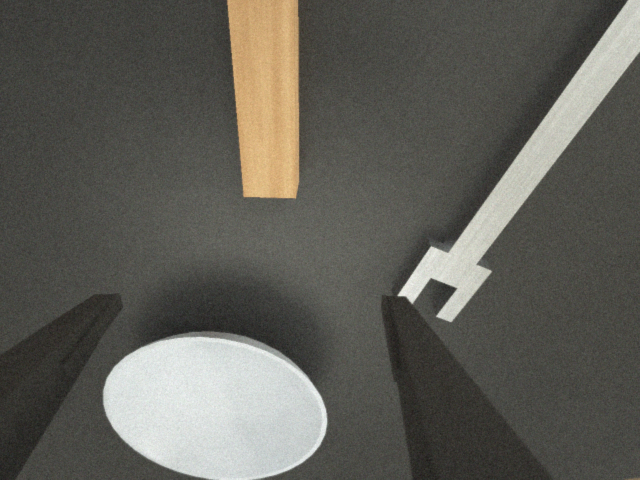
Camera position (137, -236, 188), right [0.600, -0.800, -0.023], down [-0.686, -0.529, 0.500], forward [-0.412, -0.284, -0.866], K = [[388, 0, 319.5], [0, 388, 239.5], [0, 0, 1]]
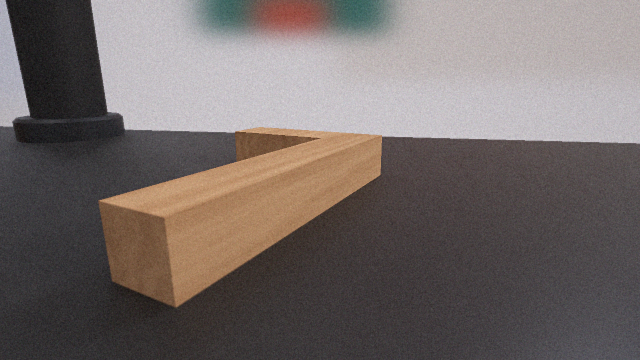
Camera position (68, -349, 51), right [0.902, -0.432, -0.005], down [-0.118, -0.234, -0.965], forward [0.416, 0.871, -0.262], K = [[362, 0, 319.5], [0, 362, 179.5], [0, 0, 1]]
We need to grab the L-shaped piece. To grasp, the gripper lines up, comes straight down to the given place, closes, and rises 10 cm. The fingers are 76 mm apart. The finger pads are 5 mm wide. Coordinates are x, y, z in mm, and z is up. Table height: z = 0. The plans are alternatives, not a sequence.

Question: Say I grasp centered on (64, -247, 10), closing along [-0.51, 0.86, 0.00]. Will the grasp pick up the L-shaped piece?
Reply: Yes

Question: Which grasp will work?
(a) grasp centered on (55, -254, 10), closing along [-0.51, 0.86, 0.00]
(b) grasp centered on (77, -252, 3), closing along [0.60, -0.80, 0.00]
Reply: (b)

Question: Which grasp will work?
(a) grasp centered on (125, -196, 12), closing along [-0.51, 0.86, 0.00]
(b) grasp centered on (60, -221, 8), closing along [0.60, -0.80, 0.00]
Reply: (a)

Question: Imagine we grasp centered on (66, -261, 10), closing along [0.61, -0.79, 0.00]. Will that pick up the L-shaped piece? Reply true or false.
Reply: true

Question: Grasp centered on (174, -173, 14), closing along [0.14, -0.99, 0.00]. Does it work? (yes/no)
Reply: no

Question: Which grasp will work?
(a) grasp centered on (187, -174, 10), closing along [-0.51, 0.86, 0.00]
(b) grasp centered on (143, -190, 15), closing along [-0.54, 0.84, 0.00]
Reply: (b)

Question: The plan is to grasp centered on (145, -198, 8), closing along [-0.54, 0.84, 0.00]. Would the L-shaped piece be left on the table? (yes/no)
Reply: no
